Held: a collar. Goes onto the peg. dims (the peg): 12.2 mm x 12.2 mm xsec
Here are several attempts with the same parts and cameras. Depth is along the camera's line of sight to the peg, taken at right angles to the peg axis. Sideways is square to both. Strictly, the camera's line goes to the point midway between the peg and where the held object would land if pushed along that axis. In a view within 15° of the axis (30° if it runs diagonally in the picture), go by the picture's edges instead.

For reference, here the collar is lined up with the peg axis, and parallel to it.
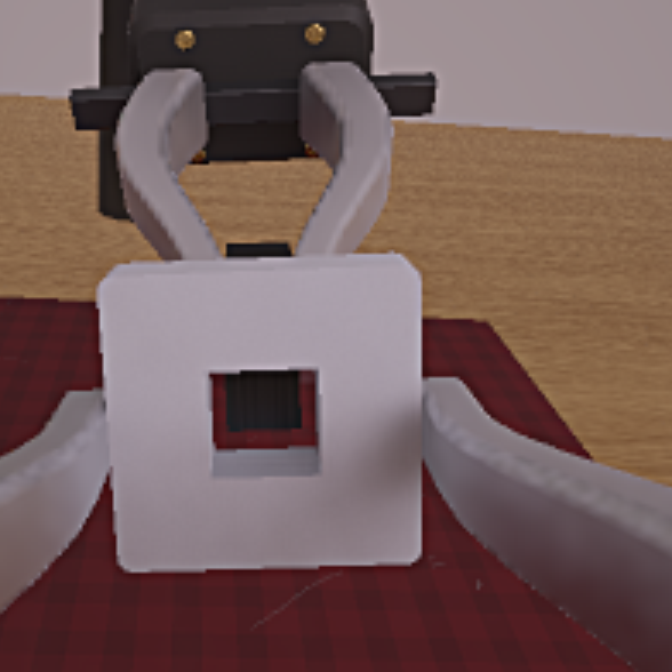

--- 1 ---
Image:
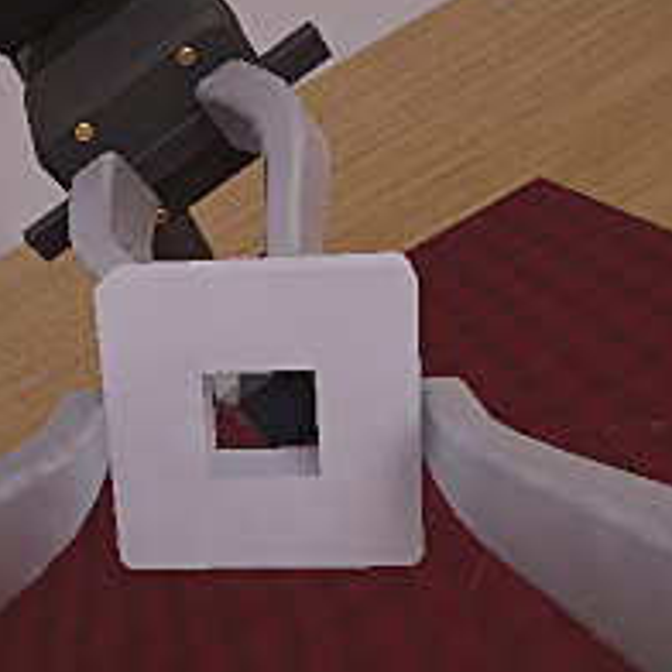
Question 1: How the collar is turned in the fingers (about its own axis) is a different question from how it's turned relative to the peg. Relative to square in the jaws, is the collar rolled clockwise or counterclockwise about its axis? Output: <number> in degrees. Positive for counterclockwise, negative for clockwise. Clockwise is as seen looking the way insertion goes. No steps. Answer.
1.0

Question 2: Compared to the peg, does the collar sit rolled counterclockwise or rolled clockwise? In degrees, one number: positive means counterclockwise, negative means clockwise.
-32.2

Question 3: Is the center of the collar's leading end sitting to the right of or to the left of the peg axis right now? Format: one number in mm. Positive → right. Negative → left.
-3.8

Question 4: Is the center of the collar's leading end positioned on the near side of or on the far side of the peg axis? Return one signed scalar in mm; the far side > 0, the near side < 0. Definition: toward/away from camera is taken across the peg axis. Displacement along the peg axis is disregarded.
-3.2

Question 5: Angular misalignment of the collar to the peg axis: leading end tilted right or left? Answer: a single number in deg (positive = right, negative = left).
3.7

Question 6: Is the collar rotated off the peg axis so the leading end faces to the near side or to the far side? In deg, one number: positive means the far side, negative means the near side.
-0.7
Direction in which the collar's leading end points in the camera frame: [0.08, -0.20, 0.98]

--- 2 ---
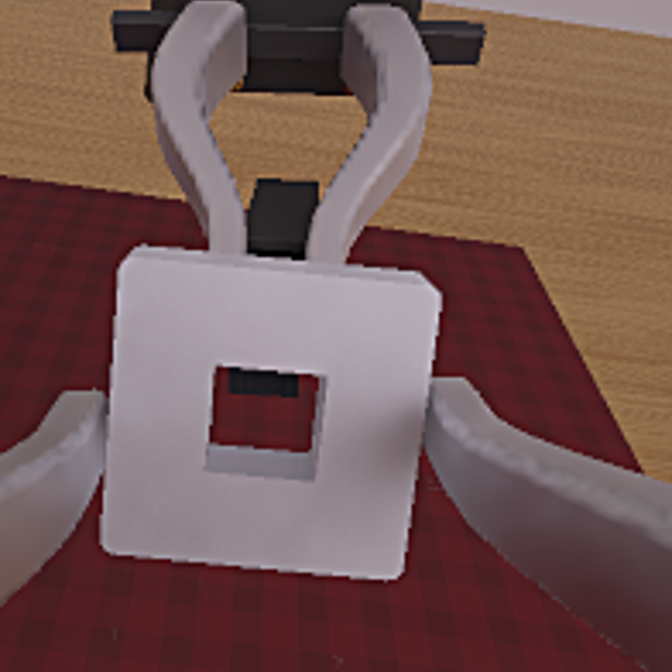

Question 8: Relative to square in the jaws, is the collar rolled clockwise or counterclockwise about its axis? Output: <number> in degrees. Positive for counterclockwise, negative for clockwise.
-7.9

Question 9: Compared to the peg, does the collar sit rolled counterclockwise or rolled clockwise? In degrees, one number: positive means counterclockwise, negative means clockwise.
-3.3

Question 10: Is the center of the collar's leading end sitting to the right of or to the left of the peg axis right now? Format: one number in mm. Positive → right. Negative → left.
1.0

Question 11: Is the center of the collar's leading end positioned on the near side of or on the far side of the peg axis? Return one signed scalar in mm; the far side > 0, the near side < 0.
1.2

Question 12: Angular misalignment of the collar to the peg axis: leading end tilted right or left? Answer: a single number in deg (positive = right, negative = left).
-3.3

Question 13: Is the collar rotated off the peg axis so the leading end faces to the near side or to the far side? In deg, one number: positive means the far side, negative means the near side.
8.8
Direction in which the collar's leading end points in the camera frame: [0.02, -0.18, 0.98]

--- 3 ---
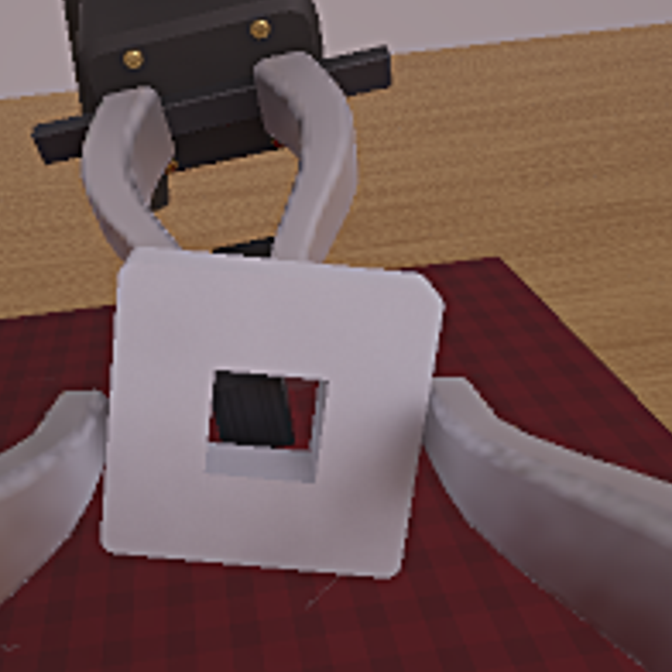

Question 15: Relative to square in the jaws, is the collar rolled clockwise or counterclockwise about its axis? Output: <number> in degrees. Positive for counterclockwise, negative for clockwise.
-8.2

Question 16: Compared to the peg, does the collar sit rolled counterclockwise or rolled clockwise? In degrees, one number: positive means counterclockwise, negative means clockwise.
-18.3

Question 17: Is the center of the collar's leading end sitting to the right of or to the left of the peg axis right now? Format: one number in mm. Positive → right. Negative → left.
2.0

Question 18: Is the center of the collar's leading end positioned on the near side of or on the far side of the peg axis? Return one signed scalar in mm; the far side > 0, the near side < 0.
-5.2

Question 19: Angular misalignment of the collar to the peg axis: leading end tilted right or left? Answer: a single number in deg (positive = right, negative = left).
0.0

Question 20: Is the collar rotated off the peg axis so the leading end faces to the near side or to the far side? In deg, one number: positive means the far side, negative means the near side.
-0.5
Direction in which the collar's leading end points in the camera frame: [0.01, -0.24, 0.97]

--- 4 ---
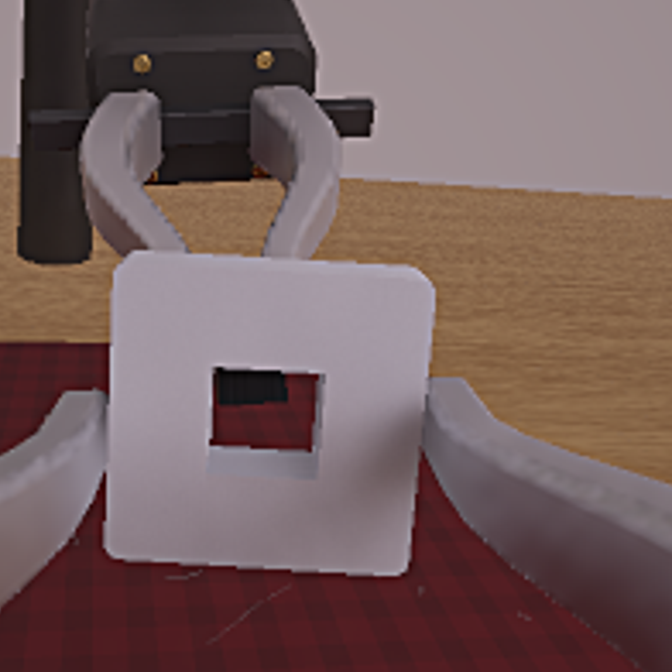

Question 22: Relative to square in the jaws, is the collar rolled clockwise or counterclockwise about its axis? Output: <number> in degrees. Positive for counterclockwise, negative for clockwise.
-5.8

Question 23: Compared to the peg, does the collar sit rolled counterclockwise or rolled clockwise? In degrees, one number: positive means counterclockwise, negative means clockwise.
-5.8

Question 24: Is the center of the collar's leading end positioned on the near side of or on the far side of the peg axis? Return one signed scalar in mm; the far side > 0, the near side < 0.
1.7

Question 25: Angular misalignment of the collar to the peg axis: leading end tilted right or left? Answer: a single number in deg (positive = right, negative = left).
7.7

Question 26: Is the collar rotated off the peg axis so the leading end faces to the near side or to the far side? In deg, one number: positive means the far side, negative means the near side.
-0.8
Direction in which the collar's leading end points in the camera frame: [0.02, -0.18, 0.98]

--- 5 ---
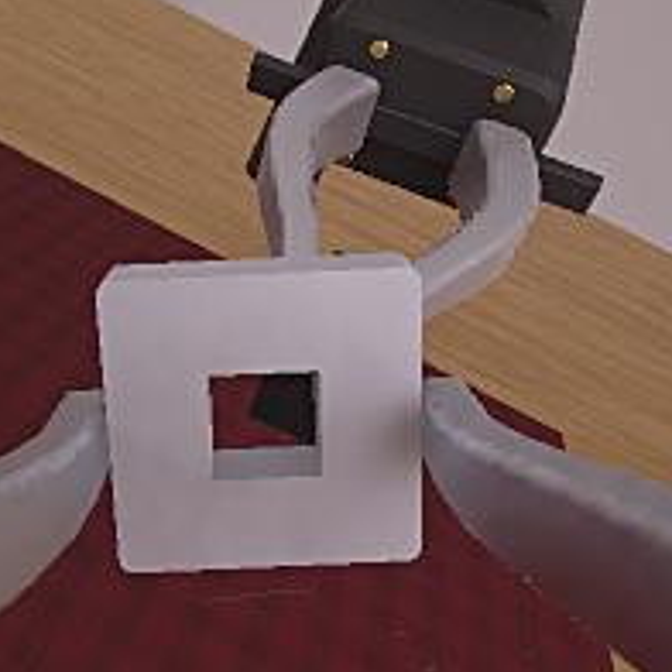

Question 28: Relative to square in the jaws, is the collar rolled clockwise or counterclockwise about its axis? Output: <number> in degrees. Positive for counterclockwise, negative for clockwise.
0.2

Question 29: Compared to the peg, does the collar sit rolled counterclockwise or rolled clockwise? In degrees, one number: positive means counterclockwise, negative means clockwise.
22.5

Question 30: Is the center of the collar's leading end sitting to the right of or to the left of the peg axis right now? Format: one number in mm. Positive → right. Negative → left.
-4.1

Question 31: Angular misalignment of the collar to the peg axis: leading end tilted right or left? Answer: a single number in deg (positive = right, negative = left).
-14.0
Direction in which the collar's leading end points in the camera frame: [-0.01, -0.22, 0.98]

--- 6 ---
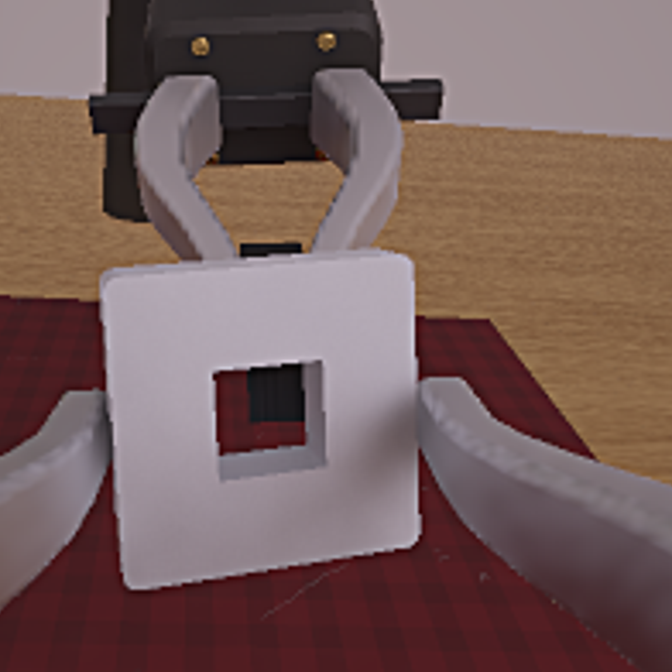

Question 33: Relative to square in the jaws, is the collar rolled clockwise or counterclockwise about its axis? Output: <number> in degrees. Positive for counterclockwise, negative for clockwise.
0.4

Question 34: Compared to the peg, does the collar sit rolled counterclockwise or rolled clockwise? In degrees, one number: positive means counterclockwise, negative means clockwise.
0.0

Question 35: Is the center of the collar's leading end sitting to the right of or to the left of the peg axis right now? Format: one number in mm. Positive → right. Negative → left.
-4.8

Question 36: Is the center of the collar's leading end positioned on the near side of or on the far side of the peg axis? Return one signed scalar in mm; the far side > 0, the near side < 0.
-1.4

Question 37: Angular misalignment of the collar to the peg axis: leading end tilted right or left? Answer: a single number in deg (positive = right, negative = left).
-13.9

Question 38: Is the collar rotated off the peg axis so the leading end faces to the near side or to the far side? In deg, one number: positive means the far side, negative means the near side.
3.0
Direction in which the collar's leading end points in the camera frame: [-0.22, -0.11, 0.97]

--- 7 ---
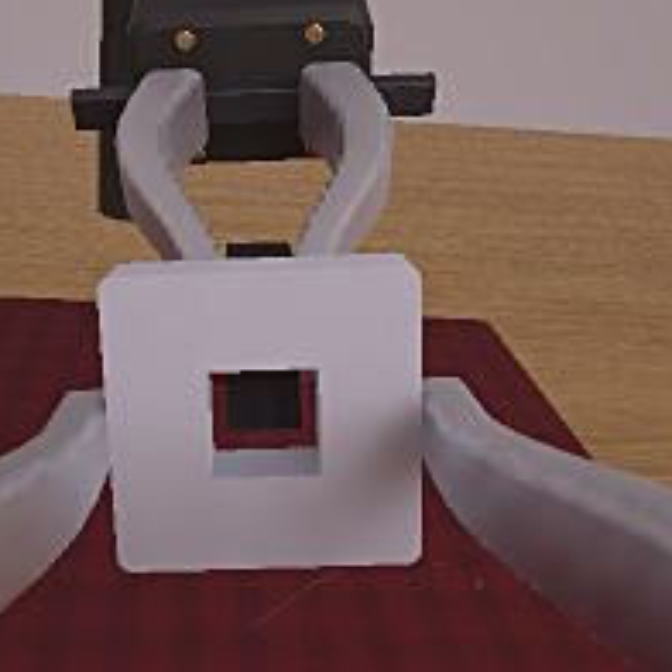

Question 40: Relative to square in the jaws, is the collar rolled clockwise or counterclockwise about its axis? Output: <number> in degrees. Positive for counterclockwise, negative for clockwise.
0.0

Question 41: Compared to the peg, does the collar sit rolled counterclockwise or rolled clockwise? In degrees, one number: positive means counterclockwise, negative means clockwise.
0.0

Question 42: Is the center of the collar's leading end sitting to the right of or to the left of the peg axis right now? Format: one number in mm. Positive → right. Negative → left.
0.0

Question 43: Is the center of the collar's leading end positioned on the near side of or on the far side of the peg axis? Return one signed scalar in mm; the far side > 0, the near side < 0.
0.0

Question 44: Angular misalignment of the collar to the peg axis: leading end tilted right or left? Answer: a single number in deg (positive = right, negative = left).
0.0

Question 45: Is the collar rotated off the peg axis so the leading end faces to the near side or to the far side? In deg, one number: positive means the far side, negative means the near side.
0.0
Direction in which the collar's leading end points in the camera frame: [0.02, -0.18, 0.98]
